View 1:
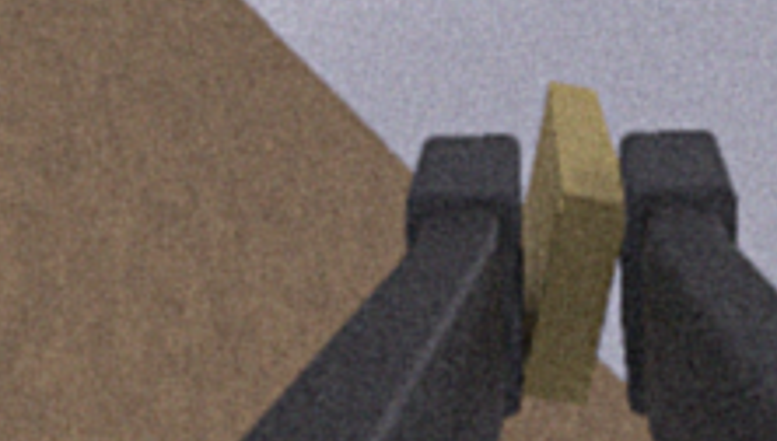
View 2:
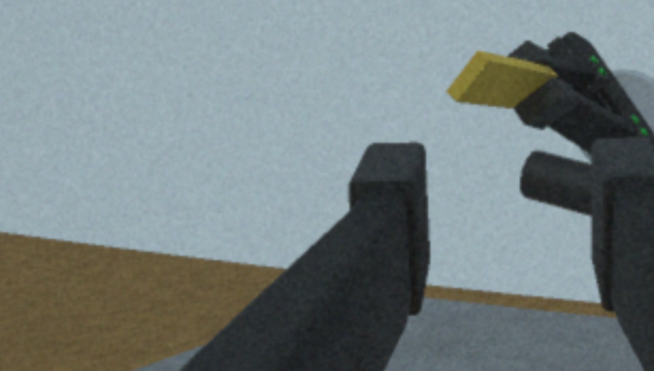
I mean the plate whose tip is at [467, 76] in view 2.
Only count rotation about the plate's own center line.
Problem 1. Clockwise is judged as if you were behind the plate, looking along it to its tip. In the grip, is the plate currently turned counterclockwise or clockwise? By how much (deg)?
clockwise, 13 deg
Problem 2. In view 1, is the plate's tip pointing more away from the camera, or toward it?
away
